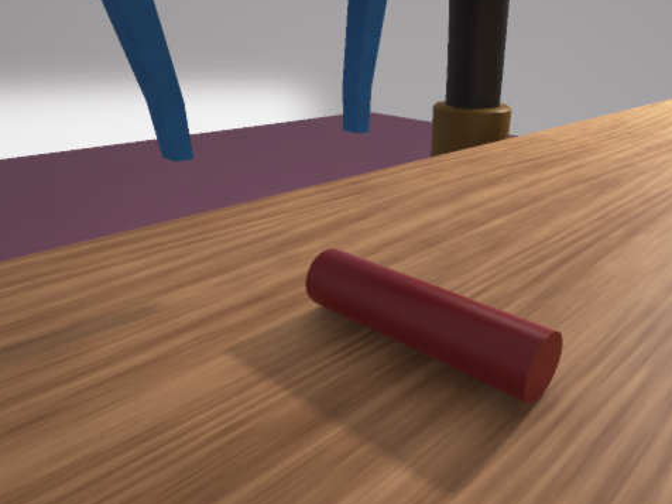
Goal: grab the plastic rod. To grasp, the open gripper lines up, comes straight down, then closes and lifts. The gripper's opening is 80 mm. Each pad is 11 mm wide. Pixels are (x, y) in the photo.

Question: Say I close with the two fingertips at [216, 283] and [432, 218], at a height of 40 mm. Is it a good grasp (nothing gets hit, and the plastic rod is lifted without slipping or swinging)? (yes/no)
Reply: no
